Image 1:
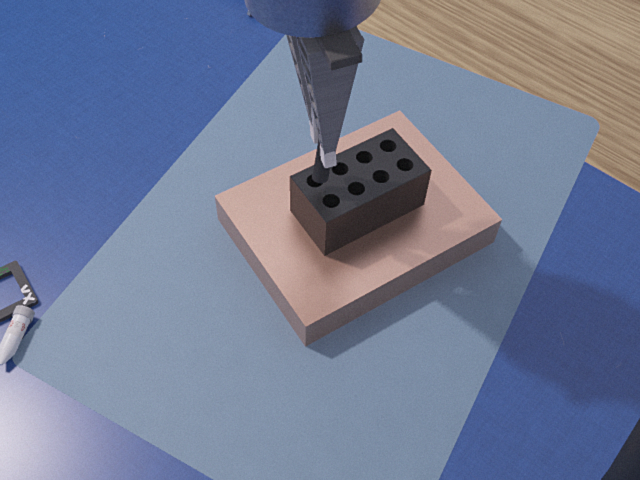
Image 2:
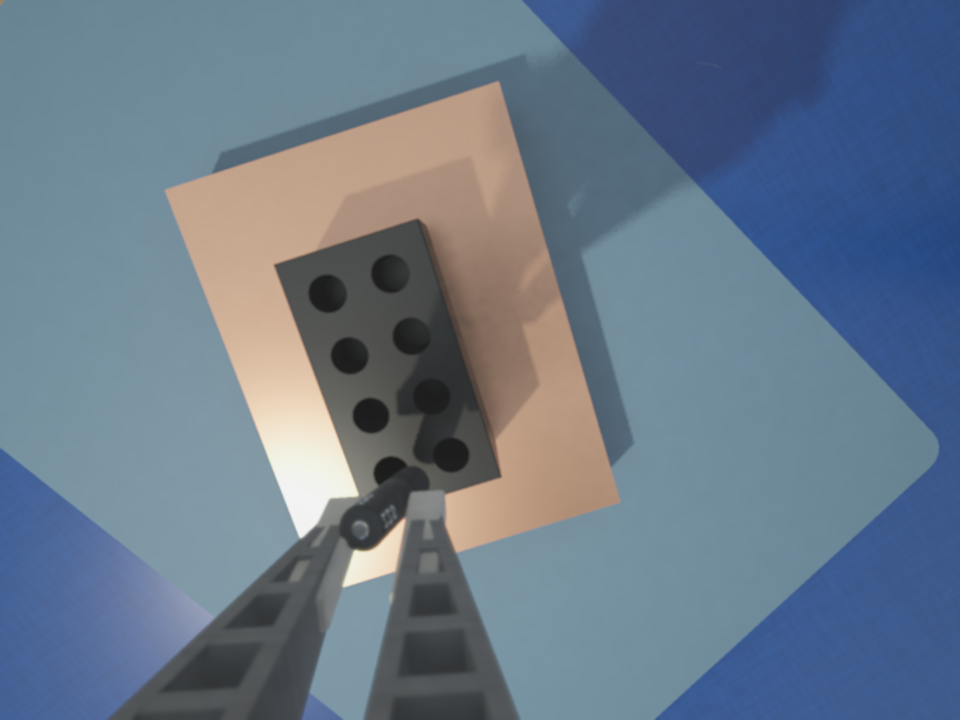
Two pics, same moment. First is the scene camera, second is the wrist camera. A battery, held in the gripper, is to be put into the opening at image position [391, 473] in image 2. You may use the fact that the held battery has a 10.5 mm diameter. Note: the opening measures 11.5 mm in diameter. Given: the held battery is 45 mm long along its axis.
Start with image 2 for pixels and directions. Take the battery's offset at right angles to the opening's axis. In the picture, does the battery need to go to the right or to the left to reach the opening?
It needs to go to the left.
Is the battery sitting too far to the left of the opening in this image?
No
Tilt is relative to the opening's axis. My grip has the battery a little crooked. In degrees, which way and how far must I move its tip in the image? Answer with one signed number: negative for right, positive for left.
12°
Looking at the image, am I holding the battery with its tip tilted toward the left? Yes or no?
No
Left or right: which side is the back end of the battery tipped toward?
Left
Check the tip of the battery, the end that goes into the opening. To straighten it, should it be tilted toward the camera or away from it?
Toward the camera
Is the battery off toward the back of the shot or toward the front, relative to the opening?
Toward the front
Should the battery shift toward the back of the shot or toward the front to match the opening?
Toward the back
